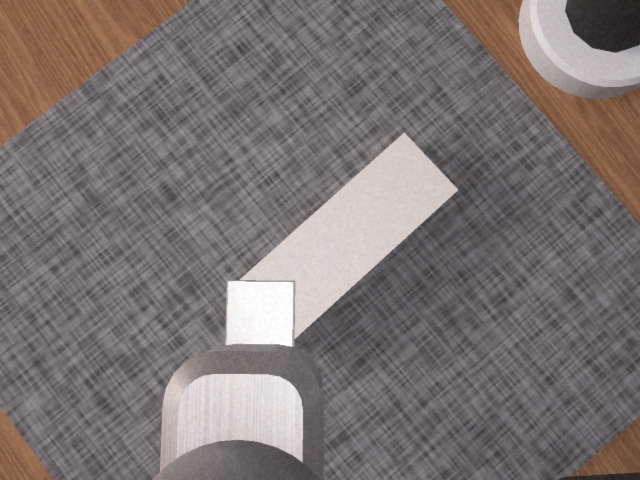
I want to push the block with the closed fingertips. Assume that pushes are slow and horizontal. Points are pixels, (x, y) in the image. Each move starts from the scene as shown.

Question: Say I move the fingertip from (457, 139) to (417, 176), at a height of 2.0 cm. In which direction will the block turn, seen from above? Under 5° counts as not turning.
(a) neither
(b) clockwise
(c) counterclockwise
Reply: a

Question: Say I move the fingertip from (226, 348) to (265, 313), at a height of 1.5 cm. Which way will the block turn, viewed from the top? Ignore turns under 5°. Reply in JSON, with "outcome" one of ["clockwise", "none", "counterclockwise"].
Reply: {"outcome": "none"}

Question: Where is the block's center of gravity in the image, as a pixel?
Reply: (342, 242)

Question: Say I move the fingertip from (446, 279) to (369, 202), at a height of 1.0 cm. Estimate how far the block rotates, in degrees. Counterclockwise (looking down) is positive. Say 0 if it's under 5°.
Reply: 29

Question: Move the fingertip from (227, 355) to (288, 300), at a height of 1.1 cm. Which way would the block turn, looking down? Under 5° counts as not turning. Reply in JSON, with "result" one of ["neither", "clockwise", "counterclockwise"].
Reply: {"result": "neither"}

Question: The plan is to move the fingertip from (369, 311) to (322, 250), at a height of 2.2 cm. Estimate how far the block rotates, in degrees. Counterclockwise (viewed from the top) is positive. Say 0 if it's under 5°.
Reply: -26
